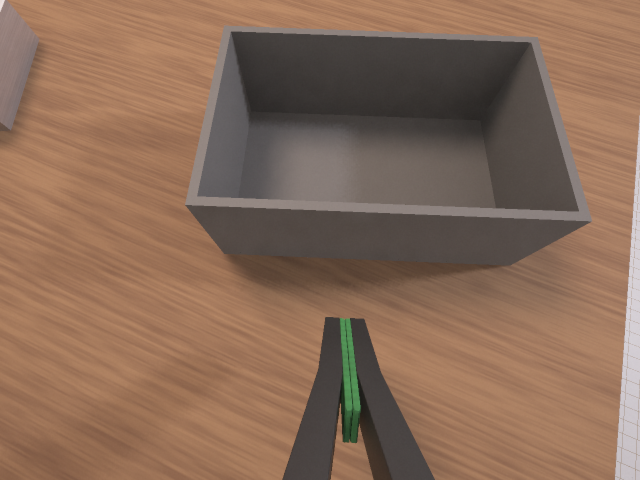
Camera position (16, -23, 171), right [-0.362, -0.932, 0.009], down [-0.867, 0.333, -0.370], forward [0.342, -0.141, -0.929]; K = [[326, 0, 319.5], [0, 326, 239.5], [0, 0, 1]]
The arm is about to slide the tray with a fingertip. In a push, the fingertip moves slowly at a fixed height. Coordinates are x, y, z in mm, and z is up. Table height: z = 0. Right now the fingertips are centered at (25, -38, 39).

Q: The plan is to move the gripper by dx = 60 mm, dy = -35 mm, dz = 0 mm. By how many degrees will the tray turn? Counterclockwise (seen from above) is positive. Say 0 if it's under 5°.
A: 0

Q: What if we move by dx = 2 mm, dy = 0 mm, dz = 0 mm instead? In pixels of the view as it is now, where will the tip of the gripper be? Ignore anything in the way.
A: (342, 327)
